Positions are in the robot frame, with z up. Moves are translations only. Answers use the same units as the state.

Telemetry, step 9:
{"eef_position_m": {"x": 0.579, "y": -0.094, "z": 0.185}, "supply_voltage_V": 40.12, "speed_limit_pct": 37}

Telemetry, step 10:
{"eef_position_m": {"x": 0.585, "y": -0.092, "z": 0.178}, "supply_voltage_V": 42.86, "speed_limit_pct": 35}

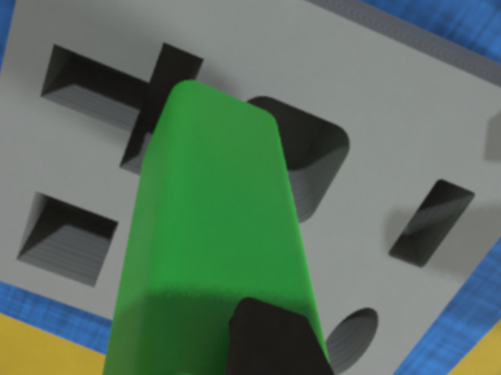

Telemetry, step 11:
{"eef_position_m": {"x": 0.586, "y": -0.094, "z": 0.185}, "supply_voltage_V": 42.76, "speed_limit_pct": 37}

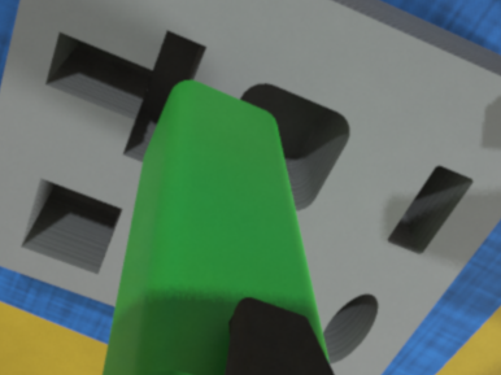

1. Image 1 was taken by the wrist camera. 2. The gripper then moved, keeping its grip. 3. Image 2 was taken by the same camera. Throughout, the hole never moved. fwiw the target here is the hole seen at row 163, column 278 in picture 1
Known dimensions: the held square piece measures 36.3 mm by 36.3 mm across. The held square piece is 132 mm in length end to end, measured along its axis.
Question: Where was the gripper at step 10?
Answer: {"x": 0.585, "y": -0.092, "z": 0.178}
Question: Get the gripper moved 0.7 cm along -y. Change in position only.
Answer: {"x": 0.000, "y": -0.007, "z": 0.000}
